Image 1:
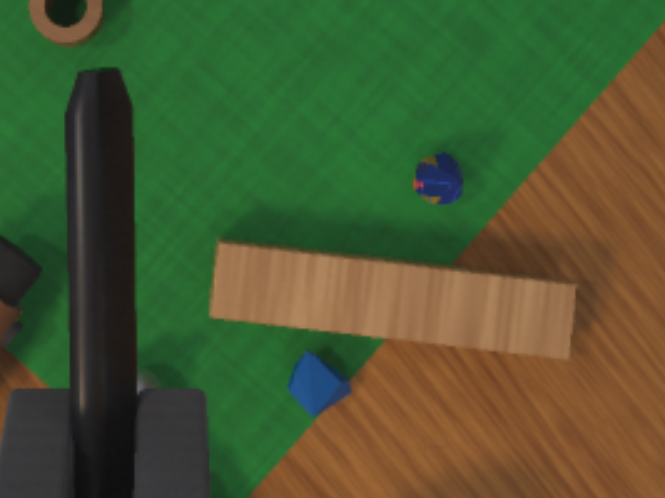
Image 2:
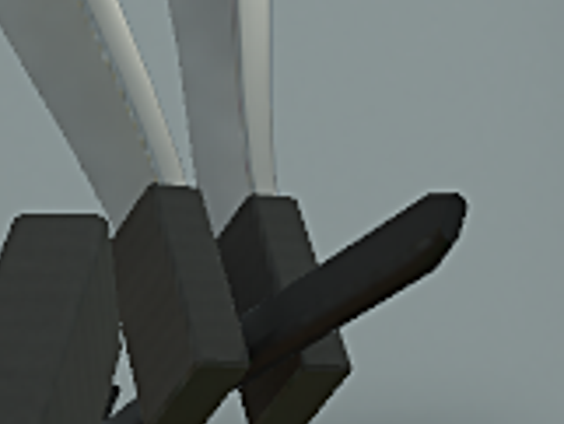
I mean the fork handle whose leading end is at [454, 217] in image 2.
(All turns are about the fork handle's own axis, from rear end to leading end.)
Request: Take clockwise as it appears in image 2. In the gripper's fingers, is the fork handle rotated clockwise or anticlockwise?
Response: Clockwise

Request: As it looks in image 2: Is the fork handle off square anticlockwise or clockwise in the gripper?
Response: Clockwise

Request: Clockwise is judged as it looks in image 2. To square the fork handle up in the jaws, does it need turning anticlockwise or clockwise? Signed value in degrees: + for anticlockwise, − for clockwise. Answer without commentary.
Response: 28.2

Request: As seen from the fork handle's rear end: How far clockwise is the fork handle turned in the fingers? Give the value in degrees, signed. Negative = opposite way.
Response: -28.2
